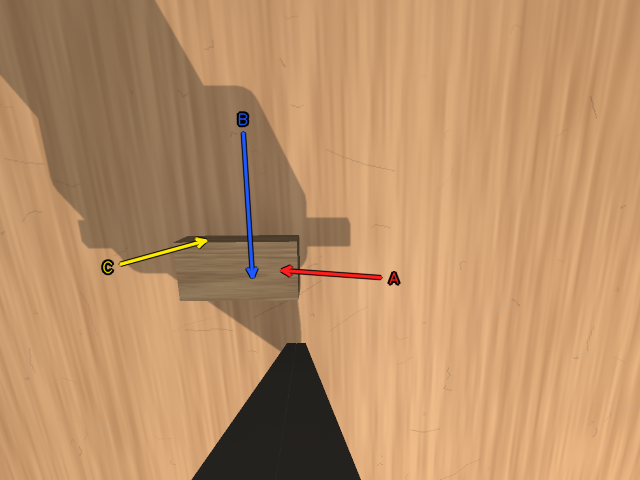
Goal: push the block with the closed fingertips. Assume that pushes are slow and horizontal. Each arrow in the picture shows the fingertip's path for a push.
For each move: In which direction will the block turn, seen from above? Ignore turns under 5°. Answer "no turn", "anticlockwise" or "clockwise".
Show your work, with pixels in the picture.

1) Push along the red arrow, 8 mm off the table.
Center of mass: [241, 267]
Path: [380, 277] to [282, 270]
The line of the push goes through the center of mass.
That leaves almost no lever to turn it.
Answer: no turn
